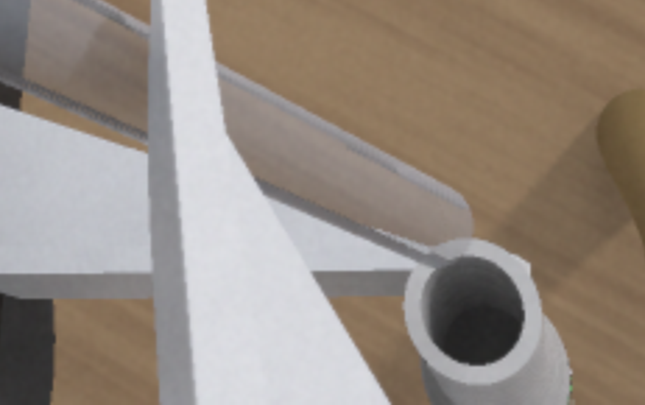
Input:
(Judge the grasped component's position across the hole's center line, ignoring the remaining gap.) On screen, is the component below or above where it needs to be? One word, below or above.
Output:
above
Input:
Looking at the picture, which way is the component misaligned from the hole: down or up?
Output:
Up
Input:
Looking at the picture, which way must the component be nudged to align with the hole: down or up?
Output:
Down
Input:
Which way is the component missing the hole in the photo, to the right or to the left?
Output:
It's missing it to the left.
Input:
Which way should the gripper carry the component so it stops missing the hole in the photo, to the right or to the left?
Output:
It should carry it to the right.
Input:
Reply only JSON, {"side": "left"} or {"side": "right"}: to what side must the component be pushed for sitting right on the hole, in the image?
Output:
{"side": "right"}
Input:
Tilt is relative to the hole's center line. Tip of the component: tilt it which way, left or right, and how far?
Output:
17° to the left
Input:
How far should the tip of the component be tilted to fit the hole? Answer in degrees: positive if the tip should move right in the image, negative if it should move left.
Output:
-17°
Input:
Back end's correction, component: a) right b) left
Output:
a
